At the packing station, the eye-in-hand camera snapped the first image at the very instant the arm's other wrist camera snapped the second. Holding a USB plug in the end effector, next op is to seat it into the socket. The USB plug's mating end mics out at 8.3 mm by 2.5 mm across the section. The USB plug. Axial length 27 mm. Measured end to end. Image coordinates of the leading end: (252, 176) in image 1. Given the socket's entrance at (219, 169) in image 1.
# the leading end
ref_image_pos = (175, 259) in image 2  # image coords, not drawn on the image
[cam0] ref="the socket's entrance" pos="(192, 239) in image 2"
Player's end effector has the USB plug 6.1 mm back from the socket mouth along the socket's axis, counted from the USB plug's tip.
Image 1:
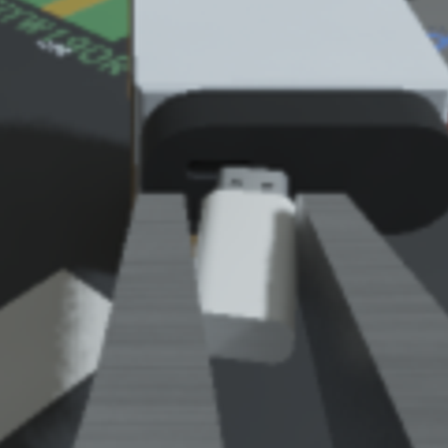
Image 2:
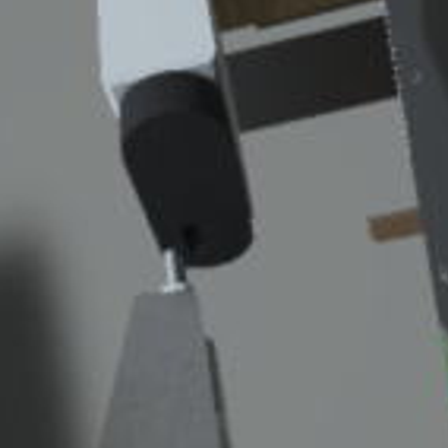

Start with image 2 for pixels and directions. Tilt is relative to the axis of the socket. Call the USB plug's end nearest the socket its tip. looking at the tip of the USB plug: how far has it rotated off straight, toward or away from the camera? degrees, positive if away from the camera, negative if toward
-10°
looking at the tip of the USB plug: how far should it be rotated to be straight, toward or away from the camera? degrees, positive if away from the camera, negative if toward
+10°
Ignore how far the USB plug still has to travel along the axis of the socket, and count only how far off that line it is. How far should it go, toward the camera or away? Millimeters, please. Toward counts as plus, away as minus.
-2.8 mm
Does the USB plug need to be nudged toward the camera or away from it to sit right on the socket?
Away from it
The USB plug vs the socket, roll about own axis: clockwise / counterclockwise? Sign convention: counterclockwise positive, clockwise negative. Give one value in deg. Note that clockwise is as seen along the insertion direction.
0
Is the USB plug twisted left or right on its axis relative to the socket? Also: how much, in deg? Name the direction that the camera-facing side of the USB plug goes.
0°
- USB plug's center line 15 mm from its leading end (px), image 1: (246, 257)
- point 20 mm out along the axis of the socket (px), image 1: (236, 274)
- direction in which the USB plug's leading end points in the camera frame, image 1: [0.17, -0.50, 0.85]
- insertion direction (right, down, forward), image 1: [0.00, -0.51, 0.86]
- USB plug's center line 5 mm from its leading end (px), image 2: (178, 285)
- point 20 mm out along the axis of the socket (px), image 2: (204, 332)
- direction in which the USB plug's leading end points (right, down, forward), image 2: [-0.11, -0.89, 0.43]
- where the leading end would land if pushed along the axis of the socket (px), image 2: (172, 232)
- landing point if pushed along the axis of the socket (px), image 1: (246, 148)
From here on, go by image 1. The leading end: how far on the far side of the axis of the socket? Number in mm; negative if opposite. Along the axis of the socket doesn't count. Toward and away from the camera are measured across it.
-2.4
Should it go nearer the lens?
No
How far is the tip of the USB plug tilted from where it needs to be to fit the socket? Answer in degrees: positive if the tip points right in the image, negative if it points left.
+9°
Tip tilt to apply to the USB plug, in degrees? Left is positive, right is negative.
+9°
